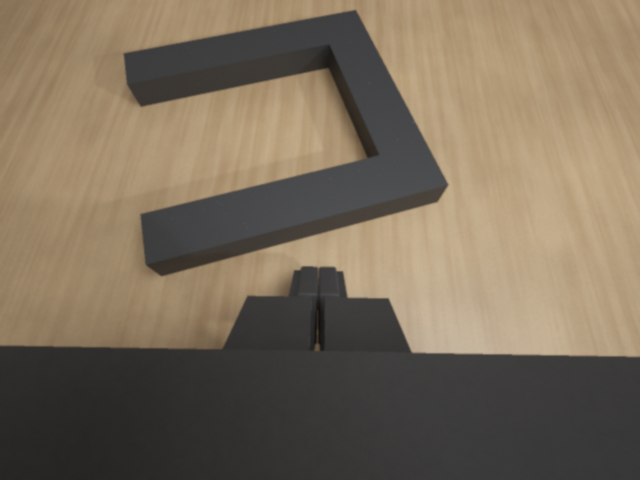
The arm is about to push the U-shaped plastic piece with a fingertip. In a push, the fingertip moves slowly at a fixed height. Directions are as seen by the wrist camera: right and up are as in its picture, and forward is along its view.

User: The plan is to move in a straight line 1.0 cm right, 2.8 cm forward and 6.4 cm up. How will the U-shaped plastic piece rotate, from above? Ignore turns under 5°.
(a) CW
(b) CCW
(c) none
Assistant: b

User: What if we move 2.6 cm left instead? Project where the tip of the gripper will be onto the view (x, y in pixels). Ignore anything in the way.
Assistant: (249, 288)

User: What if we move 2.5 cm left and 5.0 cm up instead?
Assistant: (251, 156)
